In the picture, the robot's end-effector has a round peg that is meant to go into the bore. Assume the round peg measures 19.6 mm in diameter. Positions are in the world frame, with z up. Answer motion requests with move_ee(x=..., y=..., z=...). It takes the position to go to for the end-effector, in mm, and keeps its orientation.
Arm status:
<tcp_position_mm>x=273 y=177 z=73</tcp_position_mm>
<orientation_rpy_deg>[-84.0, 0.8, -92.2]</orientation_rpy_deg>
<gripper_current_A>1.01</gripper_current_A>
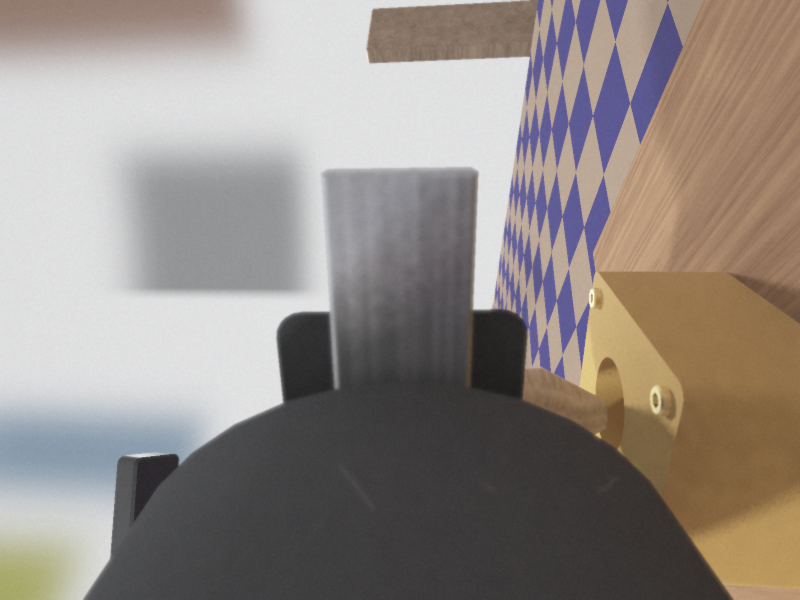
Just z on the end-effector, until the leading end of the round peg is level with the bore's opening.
move_ee(x=273, y=177, z=71)
